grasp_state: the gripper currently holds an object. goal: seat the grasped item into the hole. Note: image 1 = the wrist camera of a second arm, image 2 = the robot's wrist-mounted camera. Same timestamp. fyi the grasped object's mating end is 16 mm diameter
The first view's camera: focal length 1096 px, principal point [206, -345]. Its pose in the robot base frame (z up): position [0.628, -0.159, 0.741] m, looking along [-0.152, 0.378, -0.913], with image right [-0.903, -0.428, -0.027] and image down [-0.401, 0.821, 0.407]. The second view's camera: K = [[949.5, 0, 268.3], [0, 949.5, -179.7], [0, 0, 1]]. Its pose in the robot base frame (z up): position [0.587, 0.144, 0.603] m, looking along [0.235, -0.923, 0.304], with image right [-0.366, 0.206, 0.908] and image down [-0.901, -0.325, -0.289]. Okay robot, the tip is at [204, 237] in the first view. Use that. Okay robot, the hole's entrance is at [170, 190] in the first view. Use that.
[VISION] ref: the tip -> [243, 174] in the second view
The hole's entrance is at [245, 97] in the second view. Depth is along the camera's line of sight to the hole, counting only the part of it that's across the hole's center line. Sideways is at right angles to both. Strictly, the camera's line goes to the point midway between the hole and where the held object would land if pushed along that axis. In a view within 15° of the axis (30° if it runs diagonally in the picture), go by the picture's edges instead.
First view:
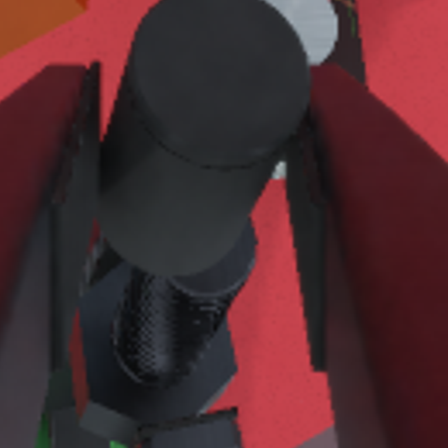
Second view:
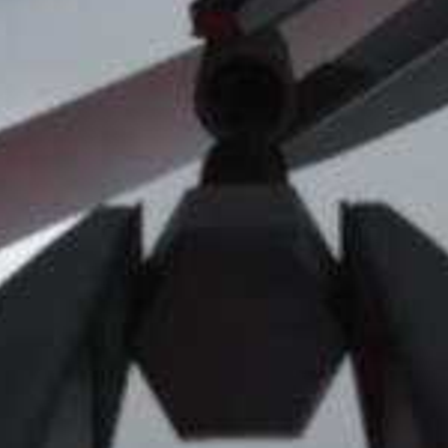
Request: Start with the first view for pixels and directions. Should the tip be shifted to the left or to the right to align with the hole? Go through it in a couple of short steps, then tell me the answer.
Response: Tip at [204, 237], hole at [170, 190]
Gap along the axis ≈ 18.7 mm
Pushed straight in, it lands at [232, 180]
Its miss has a component of 52.9 px to the right
Scale that way ≈ 7.86 px/mm
Offset = 52.9 / 7.86 = 6.7 mm
=> left
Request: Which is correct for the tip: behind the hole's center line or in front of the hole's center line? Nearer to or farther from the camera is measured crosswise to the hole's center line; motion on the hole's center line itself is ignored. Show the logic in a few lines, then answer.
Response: The first view: tip at [204, 237], hole at [170, 190]
The second view: tip at [243, 174], hole at [245, 97]
Let g be the gap along the axis, d the offset away from the first view's camera, and s the offset to the right in the first view
s ≈ 6.7 mm
In the first view it looks 3.4 mm out along the axis: 0.42 g - 0.91 d + 0.05 s = 3.4
In the second view it looks 13.0 mm out along the axis: 0.25 g + 0.6 d + 0.75 s = 13.0
Solving: g = 19.0 mm, d = 5.4 mm
=> behind
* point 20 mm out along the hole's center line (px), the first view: [145, 251]
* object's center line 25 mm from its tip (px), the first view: [173, 300]
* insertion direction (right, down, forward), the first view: [0.20, -0.74, -0.64]
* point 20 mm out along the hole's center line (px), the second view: [244, 127]
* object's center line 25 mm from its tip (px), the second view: [242, 231]
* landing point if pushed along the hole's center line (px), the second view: [244, 141]
